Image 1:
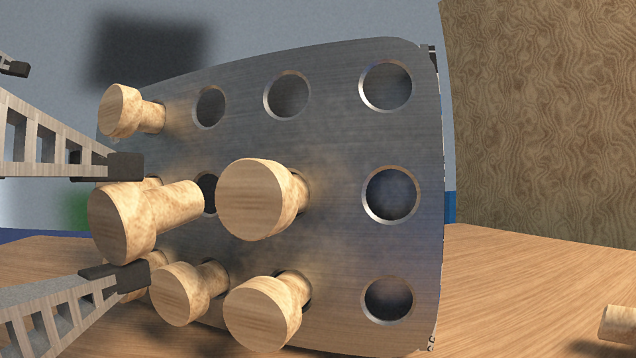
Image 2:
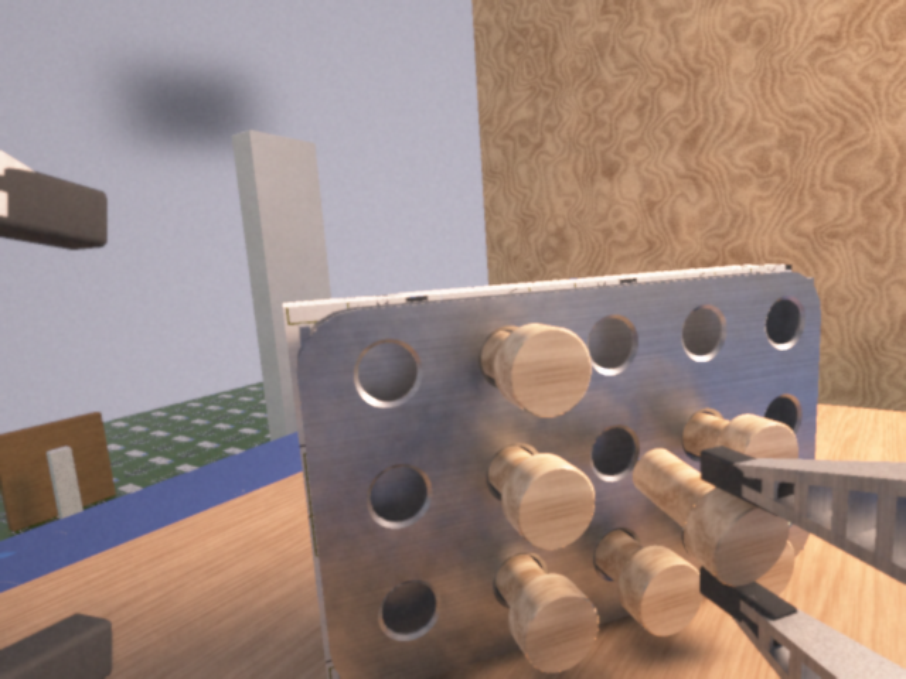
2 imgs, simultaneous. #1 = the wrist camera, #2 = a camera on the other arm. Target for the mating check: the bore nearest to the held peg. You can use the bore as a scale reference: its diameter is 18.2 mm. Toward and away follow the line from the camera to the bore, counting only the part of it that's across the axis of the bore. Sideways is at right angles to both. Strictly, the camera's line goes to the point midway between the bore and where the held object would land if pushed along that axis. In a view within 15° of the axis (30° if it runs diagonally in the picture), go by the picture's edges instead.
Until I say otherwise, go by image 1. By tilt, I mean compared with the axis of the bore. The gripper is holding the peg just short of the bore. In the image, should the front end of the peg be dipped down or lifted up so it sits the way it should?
down
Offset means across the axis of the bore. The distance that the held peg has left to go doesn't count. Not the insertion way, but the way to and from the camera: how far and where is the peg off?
3.5 mm too close to the camera
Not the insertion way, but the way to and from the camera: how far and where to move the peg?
3.5 mm farther from the camera
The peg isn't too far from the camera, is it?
No, it isn't.
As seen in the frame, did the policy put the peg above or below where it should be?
Below
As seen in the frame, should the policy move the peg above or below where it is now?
Above
